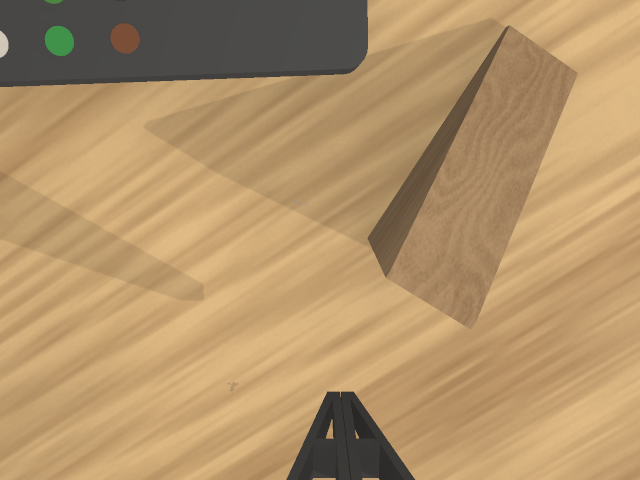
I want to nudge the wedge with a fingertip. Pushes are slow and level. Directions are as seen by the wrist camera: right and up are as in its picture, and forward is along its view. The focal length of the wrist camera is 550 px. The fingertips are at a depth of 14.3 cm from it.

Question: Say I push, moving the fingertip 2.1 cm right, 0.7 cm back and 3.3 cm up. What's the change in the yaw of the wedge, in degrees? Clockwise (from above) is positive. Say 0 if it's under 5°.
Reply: 0
